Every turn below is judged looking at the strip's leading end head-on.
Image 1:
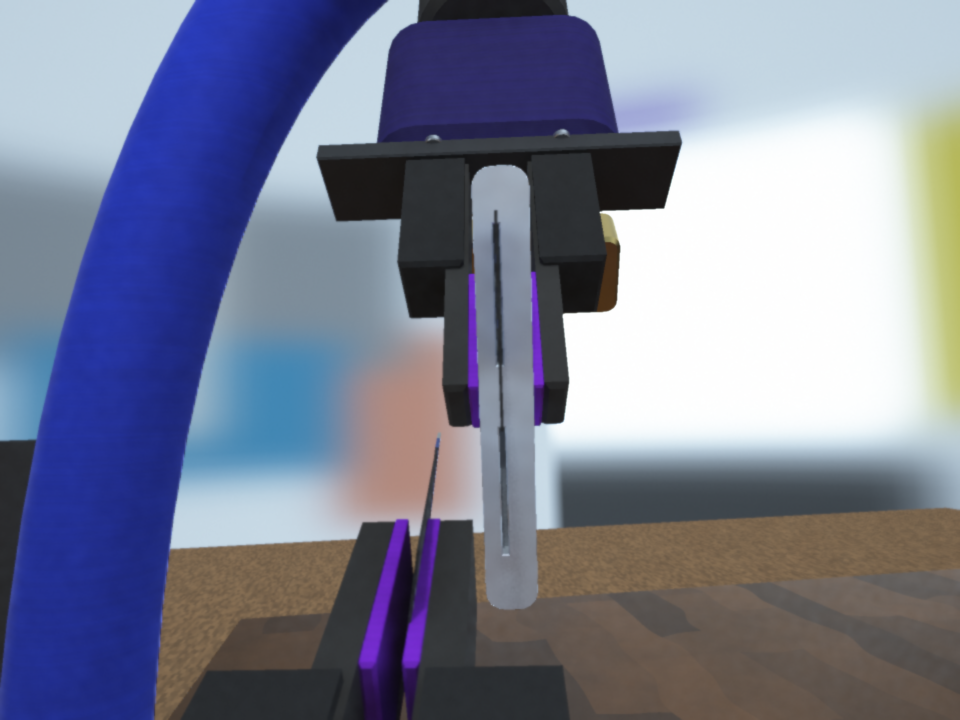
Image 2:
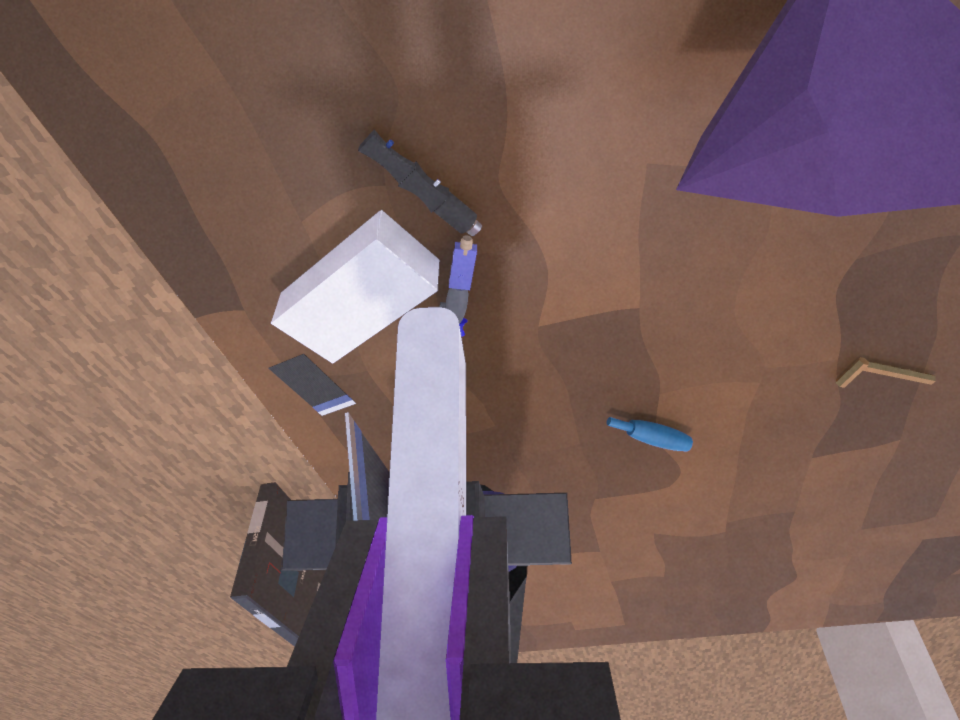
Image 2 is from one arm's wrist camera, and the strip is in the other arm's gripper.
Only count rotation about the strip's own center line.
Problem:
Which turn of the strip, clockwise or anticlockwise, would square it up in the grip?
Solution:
Clockwise
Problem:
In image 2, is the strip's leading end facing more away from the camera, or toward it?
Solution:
Toward
